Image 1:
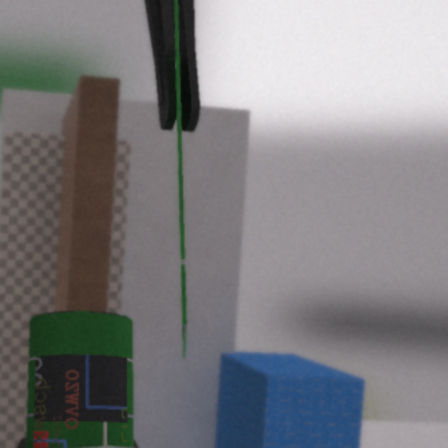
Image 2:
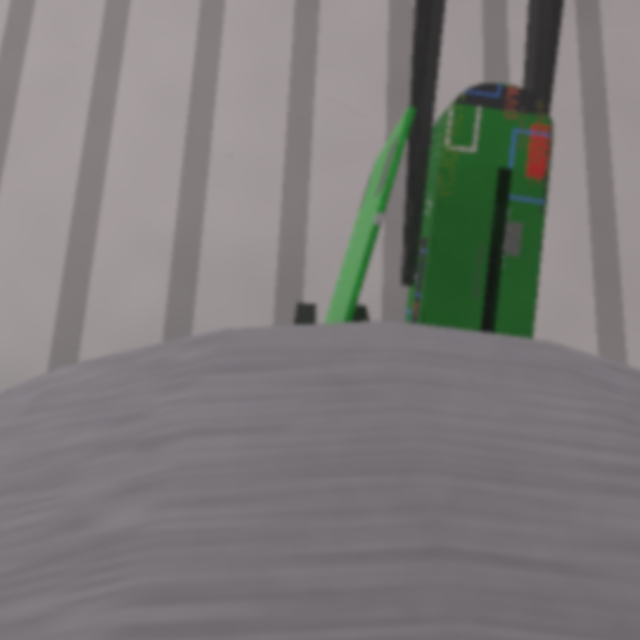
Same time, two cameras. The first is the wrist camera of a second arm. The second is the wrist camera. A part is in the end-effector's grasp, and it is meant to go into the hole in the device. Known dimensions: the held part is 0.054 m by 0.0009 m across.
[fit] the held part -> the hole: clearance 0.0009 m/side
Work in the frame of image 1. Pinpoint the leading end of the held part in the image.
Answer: (184, 344)
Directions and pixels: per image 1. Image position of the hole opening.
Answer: (71, 346)
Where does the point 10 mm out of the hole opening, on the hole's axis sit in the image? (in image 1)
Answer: (71, 306)
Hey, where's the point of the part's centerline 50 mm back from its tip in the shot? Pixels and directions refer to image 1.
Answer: (179, 161)
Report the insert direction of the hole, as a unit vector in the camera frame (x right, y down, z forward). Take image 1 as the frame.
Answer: [-0.01, 0.97, -0.25]
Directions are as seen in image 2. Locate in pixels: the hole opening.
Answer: (488, 322)
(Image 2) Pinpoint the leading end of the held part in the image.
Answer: (330, 311)
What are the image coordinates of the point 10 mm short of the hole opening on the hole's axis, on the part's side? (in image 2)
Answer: (496, 325)
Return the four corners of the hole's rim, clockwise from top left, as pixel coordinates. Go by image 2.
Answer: (498, 166), (512, 168), (477, 487), (462, 485)
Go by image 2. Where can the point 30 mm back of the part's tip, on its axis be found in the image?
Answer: (332, 319)
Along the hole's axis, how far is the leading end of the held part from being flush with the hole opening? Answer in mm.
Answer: 1.3 mm
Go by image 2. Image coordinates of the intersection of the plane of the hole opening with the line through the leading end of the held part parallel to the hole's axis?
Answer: (330, 311)
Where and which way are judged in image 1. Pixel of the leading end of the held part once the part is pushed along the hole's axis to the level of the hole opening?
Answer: (184, 349)
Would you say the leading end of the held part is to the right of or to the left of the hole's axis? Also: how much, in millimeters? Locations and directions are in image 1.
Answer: Right, 28.2 mm
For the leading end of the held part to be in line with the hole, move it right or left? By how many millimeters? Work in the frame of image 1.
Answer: Left, 28.2 mm
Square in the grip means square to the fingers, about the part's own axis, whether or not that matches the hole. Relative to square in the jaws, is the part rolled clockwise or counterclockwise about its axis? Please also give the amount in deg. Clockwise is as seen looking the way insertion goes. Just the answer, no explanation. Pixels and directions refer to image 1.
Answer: Clockwise, 15 deg
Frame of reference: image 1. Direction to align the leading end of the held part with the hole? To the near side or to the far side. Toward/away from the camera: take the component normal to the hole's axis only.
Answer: Near side
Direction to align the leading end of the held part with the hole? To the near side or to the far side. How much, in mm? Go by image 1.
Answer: Near side, 4.6 mm
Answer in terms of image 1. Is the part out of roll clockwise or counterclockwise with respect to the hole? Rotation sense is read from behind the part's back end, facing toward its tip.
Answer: Clockwise
